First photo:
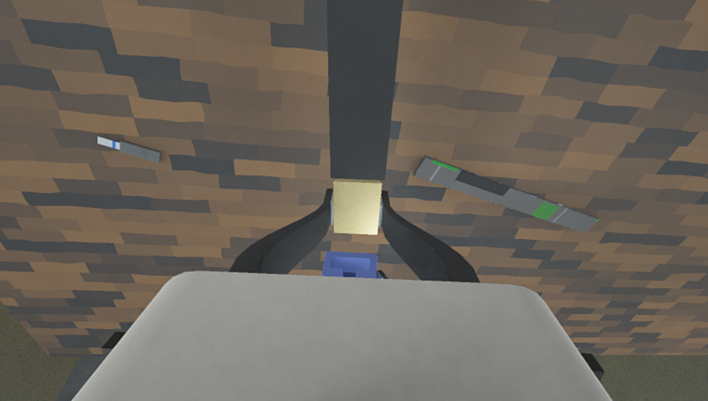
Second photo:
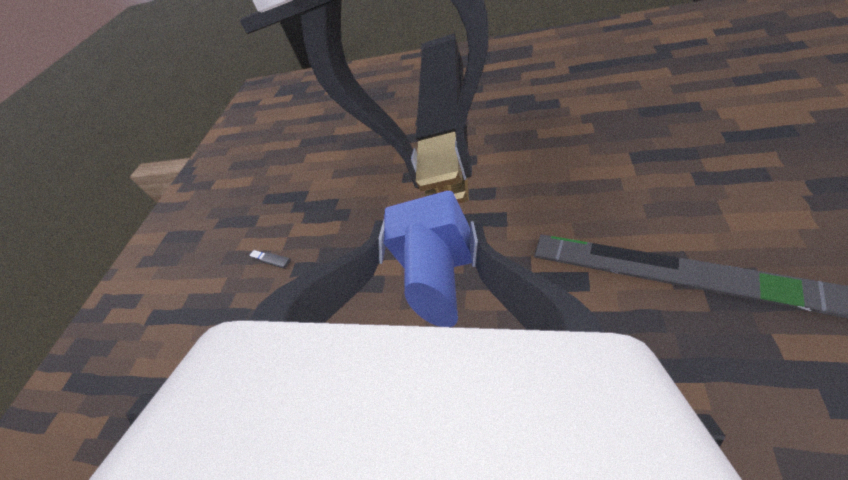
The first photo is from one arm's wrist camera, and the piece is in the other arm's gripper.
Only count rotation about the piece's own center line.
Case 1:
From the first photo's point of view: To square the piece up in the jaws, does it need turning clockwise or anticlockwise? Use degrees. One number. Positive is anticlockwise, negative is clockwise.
21.5
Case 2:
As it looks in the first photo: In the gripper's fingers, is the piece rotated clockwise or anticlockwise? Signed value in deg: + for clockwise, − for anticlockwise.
21.5
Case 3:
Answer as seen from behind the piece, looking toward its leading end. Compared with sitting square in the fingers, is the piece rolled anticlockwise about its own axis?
Yes
